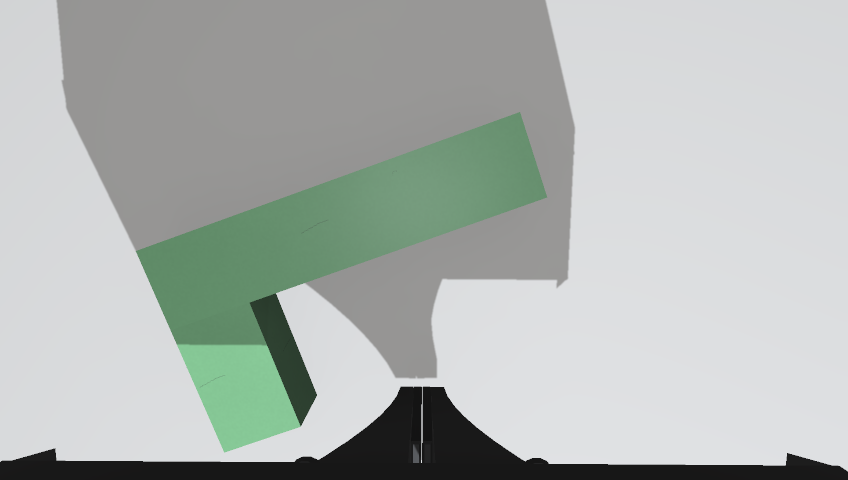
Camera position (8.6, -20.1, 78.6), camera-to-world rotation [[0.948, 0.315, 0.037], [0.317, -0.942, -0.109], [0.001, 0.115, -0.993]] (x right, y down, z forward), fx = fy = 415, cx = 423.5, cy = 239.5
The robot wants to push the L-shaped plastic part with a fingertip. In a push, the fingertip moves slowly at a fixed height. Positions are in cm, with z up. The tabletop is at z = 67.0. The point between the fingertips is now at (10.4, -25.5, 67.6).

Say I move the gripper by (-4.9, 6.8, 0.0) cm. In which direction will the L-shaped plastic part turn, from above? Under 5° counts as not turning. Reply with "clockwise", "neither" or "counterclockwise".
counterclockwise

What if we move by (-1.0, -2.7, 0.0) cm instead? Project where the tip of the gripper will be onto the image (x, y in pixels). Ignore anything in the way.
(359, 470)
